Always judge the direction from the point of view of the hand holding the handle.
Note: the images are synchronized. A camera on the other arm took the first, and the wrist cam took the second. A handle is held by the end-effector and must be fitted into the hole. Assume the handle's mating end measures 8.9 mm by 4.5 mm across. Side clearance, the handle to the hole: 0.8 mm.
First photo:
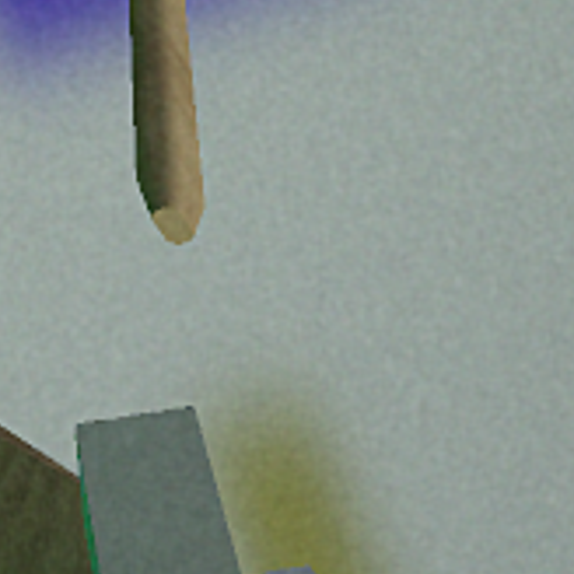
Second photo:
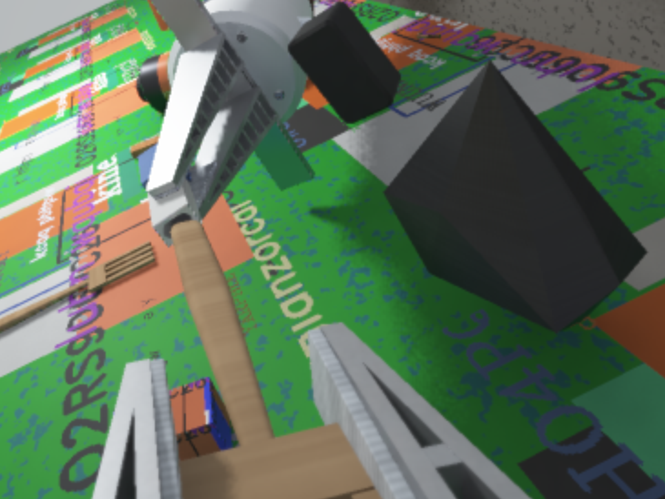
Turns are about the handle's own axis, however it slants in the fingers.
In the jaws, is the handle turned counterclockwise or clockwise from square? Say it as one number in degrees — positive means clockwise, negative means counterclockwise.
-2.4
